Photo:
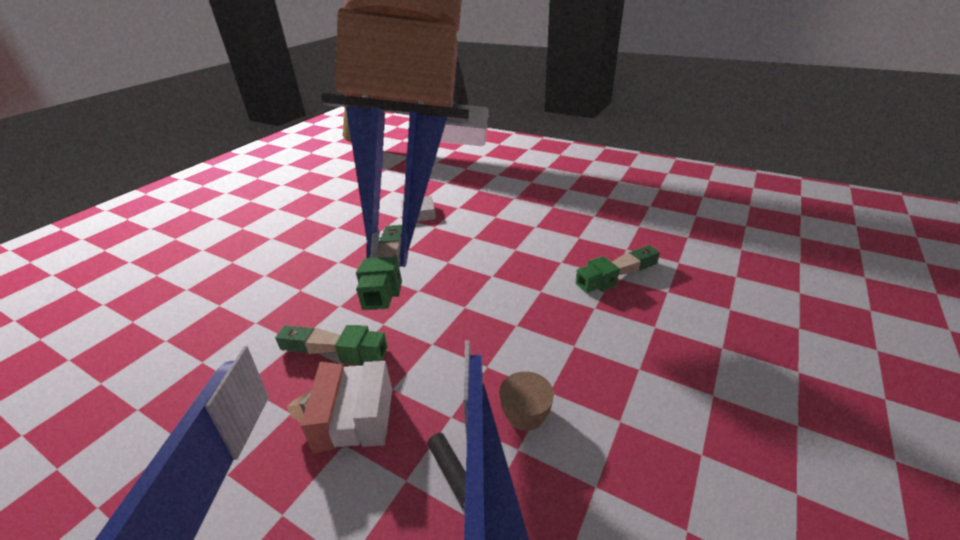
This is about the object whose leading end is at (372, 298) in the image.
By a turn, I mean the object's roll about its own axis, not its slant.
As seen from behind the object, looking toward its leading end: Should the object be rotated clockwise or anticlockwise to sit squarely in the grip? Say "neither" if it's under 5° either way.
anticlockwise

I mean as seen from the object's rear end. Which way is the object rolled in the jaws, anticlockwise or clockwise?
clockwise

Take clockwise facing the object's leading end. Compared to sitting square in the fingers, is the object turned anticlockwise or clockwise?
anticlockwise

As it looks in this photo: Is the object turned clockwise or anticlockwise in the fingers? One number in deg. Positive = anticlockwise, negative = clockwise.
11
